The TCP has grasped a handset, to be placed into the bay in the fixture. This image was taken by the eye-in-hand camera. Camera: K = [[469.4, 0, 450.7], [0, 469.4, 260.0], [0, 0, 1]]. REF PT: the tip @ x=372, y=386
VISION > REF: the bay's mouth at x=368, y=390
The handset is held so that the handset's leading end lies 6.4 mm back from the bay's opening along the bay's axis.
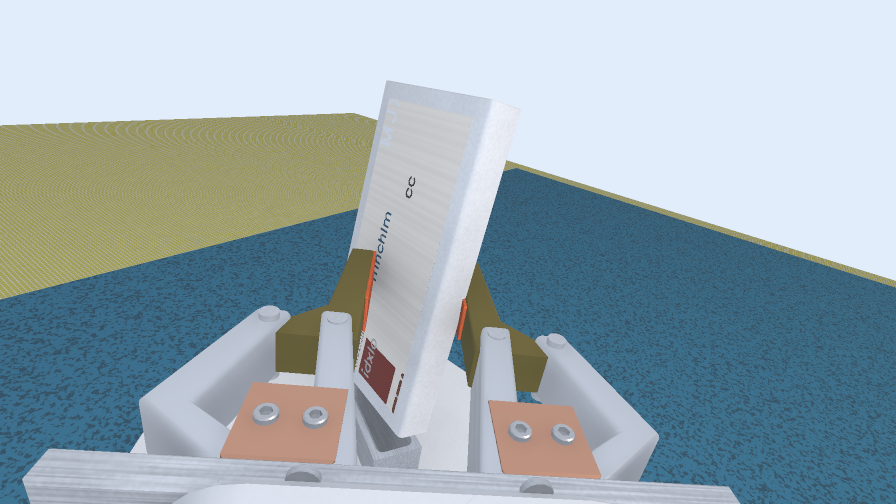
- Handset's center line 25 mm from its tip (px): x=389, y=320
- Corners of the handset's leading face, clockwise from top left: x=326, y=348, x=352, y=345, x=428, y=432, x=398, y=439
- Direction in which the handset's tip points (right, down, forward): [-0.26, 0.93, 0.26]
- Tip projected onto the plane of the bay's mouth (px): x=370, y=400
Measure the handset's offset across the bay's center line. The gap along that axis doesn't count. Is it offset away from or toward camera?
Toward
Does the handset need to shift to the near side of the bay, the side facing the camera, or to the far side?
far
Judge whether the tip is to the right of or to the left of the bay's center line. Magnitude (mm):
1.1 mm right
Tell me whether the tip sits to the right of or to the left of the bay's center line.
Right
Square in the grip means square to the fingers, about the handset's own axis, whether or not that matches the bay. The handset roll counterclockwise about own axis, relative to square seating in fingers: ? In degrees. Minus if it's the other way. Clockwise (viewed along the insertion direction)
32
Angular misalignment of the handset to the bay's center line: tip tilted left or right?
Left
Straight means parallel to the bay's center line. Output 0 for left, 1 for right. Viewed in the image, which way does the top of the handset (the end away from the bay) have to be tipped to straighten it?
0
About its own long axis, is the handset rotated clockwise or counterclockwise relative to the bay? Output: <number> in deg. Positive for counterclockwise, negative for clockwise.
8
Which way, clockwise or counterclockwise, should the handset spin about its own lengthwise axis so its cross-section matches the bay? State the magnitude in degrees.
8° clockwise
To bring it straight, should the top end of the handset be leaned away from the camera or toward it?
Lean it 9 degrees toward the camera.
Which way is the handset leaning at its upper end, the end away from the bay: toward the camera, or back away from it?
Back away from it
